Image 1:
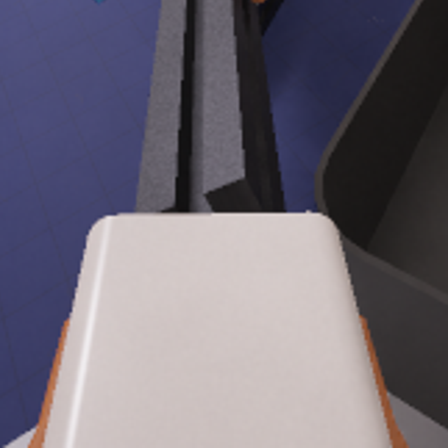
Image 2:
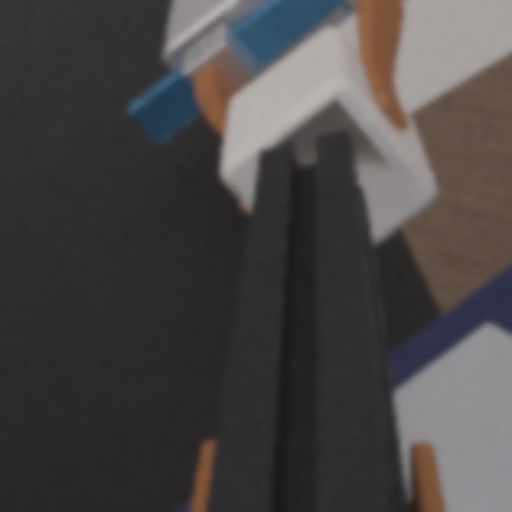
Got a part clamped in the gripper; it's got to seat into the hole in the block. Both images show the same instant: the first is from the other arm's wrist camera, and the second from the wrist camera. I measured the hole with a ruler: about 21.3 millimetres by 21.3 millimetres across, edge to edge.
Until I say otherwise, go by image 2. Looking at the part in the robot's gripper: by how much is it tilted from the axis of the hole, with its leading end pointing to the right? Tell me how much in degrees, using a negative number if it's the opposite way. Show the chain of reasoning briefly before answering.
Leading end at [315, 182]
50 mm back along its center line: [315, 328]
If it were straight, that would be at [329, 343]
The difference has a component of 12.0 px to the left
At about 6.3 px/mm, that's 12.0 / 6.3 = 1.9 mm
Its back end leans asin(1.9 / 50) = 2° that way, so its leading end points to the right
Answer: 2
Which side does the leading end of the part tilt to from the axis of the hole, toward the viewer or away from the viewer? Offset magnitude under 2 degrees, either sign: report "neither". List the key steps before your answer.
If it were straight, the part would be seen about 28° from end-on
It's seen about 25° from end-on
Its back end leans 28 - 25 = 3° toward the viewer, so its leading end points away from the viewer
Answer: Away
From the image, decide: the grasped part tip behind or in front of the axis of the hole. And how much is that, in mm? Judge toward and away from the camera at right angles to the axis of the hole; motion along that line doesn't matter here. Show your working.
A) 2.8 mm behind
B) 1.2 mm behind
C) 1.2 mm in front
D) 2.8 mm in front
Image 2: leading end at [315, 182], hole at [328, 160]
Image 1: leading end at [214, 247], hole at [192, 287]
Let g be the gap along the axis, d the offset away from image 2's camera, and s the offset to the right in image 2
s ≈ -3.4 mm
In image 2 it looks 4.2 mm out along the axis: 0.46 g + 0.89 d + 0.02 s = 4.2
In image 1 it looks 5.4 mm out along the axis: 0.67 g - 0.61 d - 0.41 s = 5.4
Solving: g = 7.0 mm, d = 1.2 mm
Answer: B
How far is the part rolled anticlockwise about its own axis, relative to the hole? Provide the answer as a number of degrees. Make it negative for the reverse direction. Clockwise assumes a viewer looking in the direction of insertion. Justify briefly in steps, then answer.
Across its leading end, its midline runs from [270, 193] to [359, 172]
Matched to the hole, that would run from [278, 210] to [351, 155]
So it's rolled about 24° clockwise
Answer: -24
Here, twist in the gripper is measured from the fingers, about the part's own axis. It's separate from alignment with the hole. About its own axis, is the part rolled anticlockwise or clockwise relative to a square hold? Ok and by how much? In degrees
13 degrees anticlockwise
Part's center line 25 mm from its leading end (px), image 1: [213, 143]
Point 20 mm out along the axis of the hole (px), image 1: [194, 197]
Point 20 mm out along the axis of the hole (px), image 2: [334, 208]
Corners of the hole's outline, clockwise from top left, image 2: [262, 153], [336, 97], [393, 167], [319, 222]
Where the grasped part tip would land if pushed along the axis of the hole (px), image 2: [313, 167]
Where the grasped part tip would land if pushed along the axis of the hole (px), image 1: [215, 282]
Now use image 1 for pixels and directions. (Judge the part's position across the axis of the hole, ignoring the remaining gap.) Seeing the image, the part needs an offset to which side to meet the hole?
The left
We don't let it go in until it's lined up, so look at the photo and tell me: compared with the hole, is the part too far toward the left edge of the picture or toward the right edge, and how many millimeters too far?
Toward the right edge, 3.5 mm
